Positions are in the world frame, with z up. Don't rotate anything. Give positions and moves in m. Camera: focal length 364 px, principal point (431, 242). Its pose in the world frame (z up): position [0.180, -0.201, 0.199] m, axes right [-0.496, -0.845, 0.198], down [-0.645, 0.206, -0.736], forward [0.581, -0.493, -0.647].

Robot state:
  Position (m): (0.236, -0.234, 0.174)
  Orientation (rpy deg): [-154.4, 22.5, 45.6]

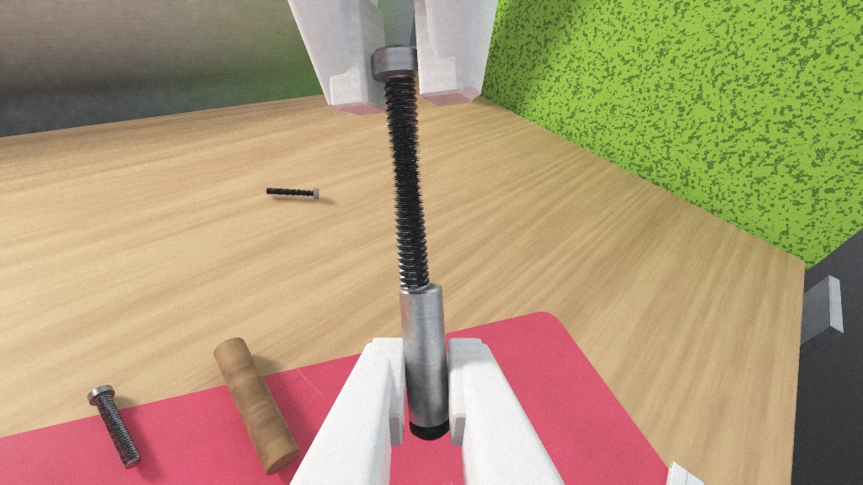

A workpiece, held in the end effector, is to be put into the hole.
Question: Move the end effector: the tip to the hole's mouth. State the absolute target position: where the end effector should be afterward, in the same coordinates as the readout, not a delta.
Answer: (0.237, -0.236, 0.172)
